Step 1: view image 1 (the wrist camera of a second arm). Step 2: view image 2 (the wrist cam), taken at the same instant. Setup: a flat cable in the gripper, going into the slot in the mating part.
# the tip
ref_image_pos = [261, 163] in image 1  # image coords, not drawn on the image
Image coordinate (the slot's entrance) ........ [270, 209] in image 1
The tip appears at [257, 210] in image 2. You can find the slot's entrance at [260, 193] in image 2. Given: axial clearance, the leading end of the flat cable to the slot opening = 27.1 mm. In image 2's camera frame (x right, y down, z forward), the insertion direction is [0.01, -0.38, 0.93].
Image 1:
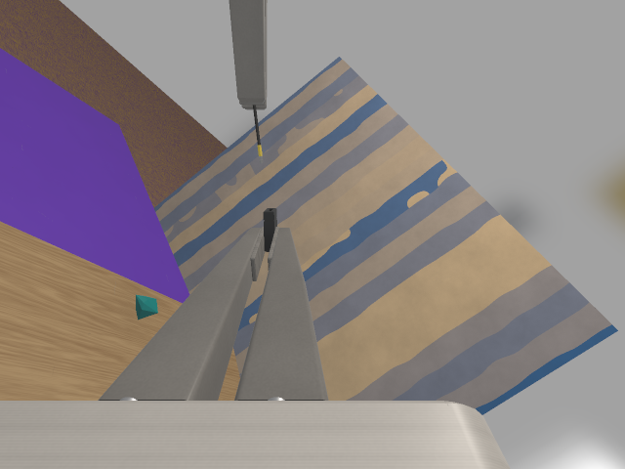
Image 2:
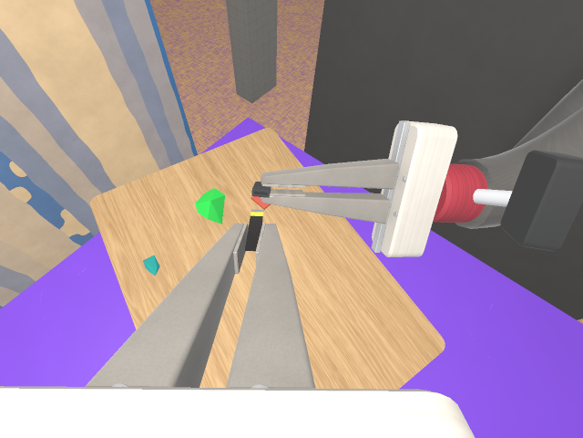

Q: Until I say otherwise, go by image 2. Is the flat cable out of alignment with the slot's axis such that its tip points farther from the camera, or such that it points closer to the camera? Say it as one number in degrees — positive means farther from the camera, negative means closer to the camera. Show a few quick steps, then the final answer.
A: Tip at [257, 210]
50 mm back along its center line: [252, 247]
If it were straight, that would be at [247, 241]
The difference has a component of 4.7 px farther from the camera
At about 1.5 px/mm, that's 4.7 / 1.5 = 3.1 mm
Its rear end leans asin(3.1 / 50) = 4° that way, so its tip points closer to the camera
Answer: -4
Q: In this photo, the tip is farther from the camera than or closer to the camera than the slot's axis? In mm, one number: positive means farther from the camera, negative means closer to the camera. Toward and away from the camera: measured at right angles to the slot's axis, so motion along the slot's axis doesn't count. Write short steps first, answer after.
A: Image 2: tip at [257, 210], slot at [260, 193]
Image 1: tip at [261, 163], slot at [270, 209]
Let g be the gap along the axis, d the offset away from image 2's camera, and s the offset to the right in image 2
s ≈ 1.8 mm
In image 2 it looks 12.4 mm out along the axis: 0.33 g + 0.95 d - 0.01 s = 12.4
In image 1 it looks 26.8 mm out along the axis: 0.99 g + 0.05 d - 0.13 s = 26.8
Solving: g = 27.1 mm, d = 3.6 mm
Answer: 3.6
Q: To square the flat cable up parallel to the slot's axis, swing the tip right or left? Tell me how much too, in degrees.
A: 5 deg right
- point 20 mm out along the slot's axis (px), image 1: [269, 175]
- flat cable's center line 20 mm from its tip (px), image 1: [257, 126]
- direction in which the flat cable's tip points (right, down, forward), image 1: [0.08, 0.96, 0.27]
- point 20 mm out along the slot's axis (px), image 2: [257, 201]
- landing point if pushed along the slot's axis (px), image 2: [261, 198]
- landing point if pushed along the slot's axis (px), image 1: [263, 210]
